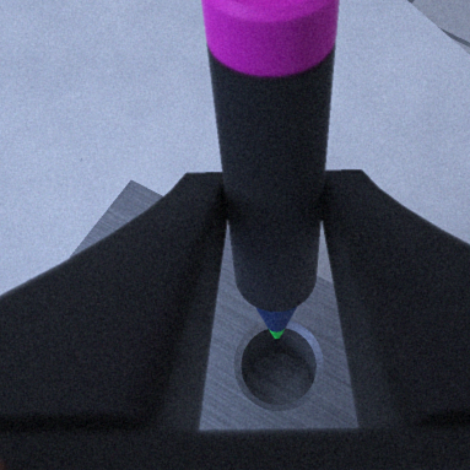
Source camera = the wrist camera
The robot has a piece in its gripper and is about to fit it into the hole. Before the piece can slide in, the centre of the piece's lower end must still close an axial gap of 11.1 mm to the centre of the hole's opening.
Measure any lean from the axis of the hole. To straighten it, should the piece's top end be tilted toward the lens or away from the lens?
Toward the lens, 6.0 degrees.
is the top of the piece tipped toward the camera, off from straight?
no
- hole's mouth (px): (278, 363)
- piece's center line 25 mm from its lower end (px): (275, 282)
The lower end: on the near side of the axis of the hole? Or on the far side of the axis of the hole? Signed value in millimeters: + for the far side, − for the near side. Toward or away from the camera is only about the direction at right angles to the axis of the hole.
3
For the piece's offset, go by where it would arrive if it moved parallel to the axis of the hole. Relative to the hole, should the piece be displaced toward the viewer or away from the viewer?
Toward the viewer
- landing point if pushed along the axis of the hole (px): (277, 349)
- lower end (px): (276, 335)
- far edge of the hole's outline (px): (278, 325)
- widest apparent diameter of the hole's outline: 78 px
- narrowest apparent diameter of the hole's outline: 76 px
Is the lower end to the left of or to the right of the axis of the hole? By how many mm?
0 mm
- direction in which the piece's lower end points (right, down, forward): [0.02, 0.66, 0.75]
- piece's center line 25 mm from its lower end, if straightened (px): (276, 294)
